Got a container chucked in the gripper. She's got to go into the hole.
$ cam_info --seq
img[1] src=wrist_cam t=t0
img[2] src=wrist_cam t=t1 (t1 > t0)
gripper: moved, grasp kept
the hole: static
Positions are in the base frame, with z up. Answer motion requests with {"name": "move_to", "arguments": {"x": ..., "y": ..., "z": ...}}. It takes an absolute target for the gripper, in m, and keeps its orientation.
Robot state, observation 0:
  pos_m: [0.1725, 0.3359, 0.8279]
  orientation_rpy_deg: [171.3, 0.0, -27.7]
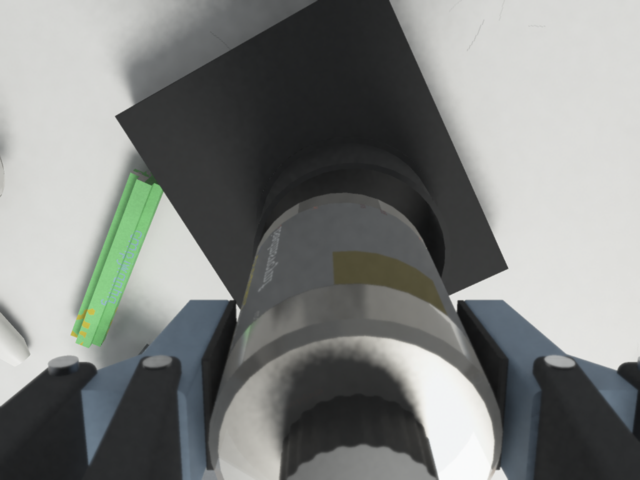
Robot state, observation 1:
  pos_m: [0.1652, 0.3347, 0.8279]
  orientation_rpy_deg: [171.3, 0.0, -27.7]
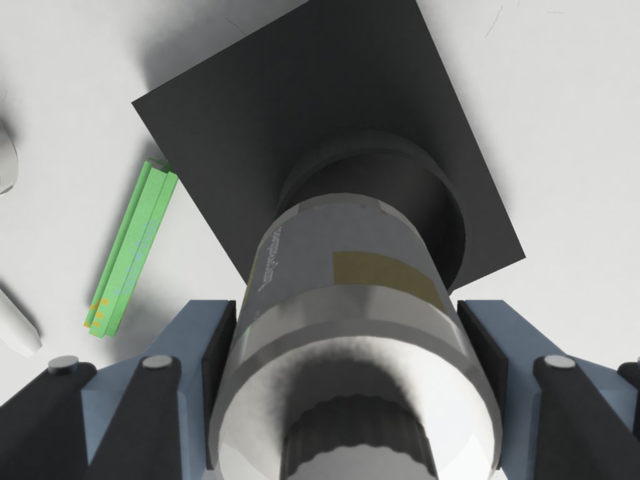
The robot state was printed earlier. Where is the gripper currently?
[0.1652, 0.3347, 0.8279]
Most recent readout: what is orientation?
[171.3, 0.0, -27.7]
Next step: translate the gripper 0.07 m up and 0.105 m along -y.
{"name": "move_to", "arguments": {"x": 0.1652, "y": 0.2297, "z": 0.8979}}
